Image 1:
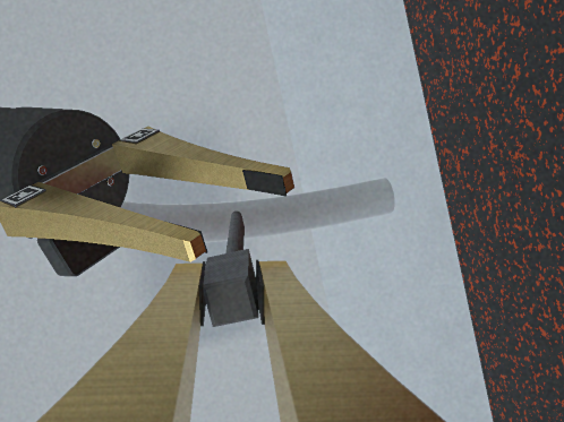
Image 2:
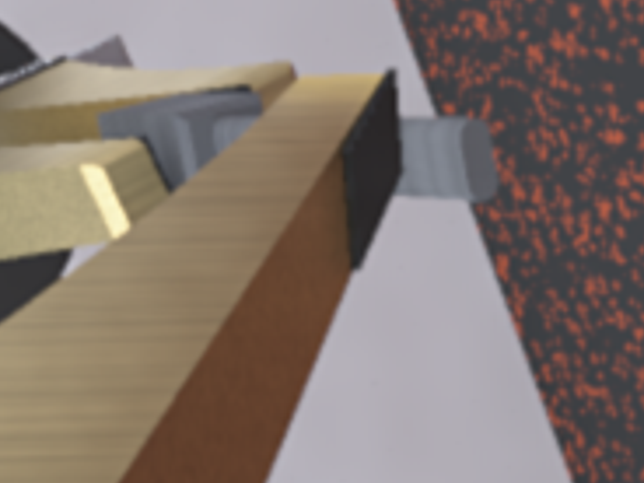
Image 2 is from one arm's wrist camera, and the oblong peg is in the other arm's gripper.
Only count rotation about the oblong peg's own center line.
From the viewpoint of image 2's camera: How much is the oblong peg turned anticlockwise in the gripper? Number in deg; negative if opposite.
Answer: -12
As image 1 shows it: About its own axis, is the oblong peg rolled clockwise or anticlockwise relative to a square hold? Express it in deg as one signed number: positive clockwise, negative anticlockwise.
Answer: -12
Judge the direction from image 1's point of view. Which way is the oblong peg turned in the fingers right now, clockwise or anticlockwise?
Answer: anticlockwise
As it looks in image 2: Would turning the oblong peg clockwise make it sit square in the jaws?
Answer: no
